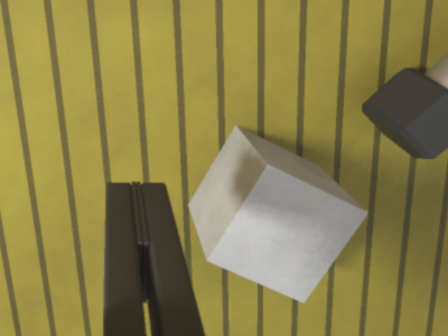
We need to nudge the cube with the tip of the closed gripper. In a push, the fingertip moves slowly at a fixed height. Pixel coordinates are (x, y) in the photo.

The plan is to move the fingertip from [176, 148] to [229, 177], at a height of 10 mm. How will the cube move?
It slides along with almost no turn.
